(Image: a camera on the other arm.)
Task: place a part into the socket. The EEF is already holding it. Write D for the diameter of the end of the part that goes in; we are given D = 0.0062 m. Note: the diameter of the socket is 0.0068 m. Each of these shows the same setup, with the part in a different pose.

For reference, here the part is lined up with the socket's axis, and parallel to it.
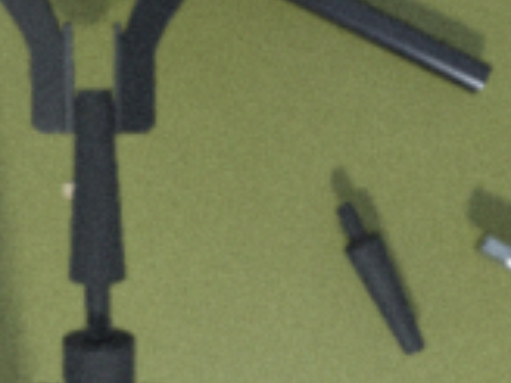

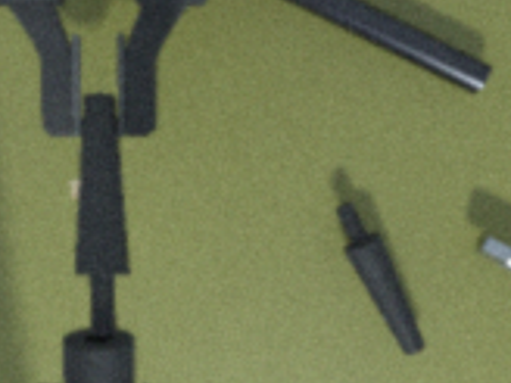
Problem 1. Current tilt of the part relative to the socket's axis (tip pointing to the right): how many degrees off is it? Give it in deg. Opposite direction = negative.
0

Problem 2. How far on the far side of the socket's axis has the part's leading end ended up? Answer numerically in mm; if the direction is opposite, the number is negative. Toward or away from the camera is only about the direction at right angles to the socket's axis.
0
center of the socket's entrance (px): x=98, y=338
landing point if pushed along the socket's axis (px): x=103, y=338
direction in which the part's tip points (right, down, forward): [0.02, 1.00, -0.07]

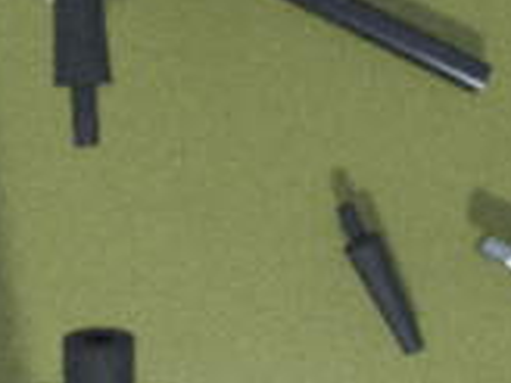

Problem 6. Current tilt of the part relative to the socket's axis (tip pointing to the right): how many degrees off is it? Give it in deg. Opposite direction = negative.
2

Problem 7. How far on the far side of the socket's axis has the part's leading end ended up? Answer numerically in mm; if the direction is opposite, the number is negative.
4
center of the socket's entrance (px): x=98, y=338
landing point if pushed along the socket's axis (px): x=90, y=333
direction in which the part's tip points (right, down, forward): [0.05, 0.99, 0.12]

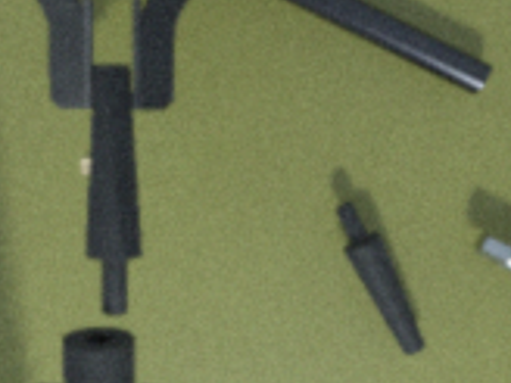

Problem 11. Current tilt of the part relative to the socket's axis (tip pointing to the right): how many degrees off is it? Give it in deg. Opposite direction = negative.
0

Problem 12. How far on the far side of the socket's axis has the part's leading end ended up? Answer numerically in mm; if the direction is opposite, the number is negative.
1
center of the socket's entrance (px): x=98, y=338
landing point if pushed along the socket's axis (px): x=115, y=336
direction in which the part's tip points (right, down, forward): [0.00, 0.98, 0.21]

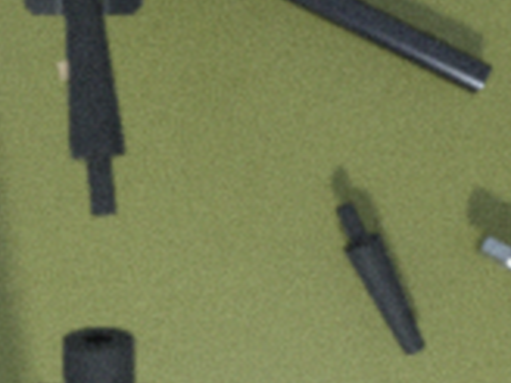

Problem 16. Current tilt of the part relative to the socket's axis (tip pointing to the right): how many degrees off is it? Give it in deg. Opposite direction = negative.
5

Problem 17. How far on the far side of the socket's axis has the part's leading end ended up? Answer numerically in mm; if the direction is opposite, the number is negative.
4
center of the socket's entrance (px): x=98, y=338
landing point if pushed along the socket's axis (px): x=106, y=332
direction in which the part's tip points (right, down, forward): [0.10, 0.99, -0.01]

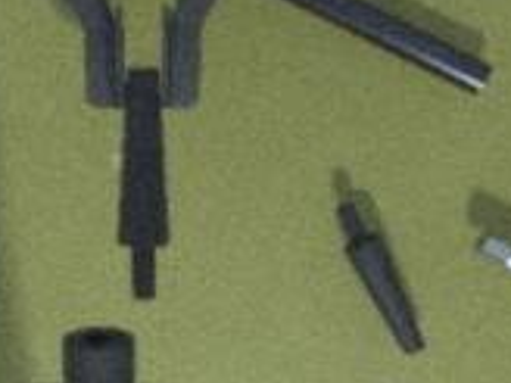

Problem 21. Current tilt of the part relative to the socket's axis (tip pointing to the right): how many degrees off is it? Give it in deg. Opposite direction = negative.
0

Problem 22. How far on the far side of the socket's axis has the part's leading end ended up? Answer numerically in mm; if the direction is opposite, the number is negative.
14
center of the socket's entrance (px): x=98, y=338
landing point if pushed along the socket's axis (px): x=143, y=319
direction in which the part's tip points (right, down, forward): [0.00, 0.98, 0.18]

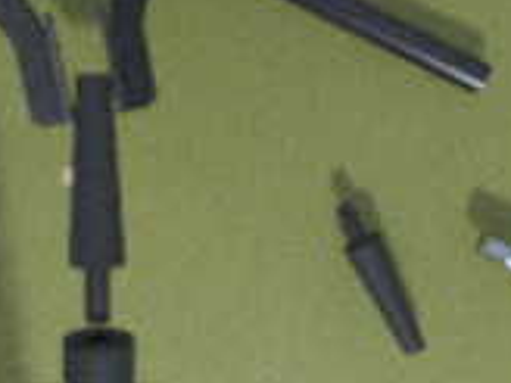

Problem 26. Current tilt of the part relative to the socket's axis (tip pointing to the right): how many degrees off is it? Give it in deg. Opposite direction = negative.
0

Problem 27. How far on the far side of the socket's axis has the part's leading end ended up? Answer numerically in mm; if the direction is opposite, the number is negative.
0
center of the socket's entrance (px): x=98, y=338
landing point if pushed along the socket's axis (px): x=98, y=338
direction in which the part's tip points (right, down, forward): [0.00, 0.98, 0.20]

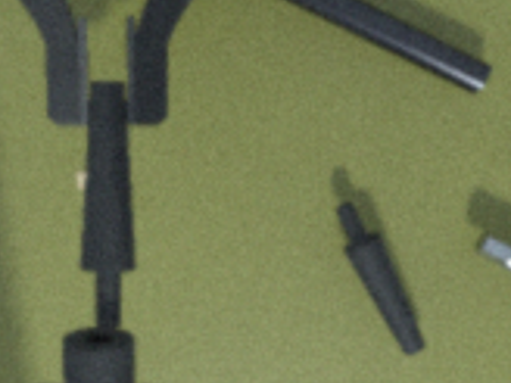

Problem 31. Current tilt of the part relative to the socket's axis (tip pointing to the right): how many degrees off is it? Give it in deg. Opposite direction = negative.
-1

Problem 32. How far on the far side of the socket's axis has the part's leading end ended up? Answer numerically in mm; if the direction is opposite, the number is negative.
2
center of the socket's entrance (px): x=98, y=338
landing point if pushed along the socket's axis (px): x=108, y=334
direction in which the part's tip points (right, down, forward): [-0.01, 0.99, 0.16]
